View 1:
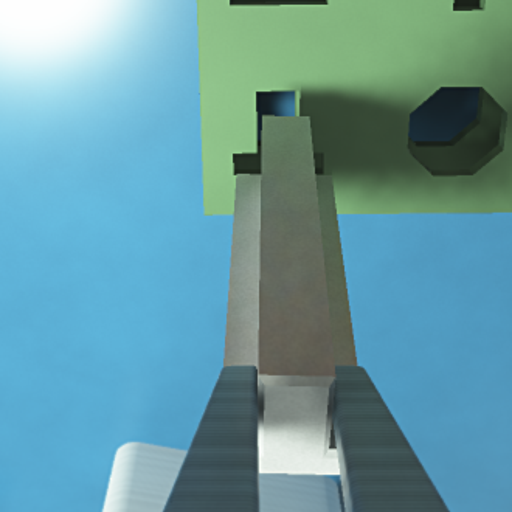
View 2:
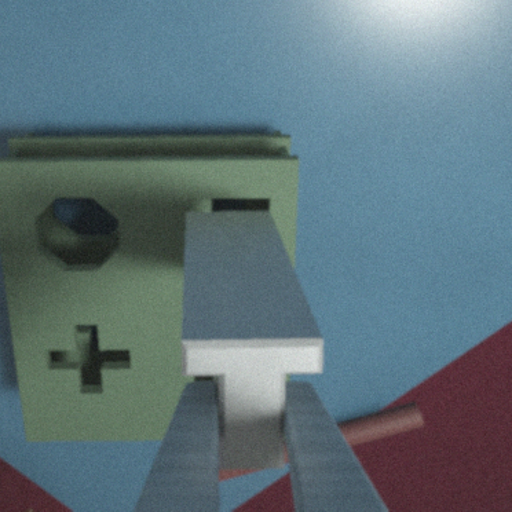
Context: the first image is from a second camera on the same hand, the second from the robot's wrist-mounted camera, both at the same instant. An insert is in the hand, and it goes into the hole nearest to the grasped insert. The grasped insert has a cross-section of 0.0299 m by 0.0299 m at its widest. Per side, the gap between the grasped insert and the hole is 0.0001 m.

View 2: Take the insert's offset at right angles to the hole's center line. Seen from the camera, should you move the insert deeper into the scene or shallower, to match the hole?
Deeper
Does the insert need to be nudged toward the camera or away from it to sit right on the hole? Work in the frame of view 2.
Away from it
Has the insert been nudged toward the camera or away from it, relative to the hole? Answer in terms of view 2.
Toward it
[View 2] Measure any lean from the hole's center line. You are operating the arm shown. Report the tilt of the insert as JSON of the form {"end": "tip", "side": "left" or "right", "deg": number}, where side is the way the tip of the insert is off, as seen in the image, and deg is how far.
{"end": "tip", "side": "left", "deg": 2}
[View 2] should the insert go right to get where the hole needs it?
yes
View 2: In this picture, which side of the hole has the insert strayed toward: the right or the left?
It has strayed toward the left.
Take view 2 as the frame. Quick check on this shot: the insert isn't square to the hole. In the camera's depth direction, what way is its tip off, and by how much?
Away from the camera, 10°
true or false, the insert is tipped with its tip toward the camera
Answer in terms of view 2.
false
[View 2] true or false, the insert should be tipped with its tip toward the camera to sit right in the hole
true
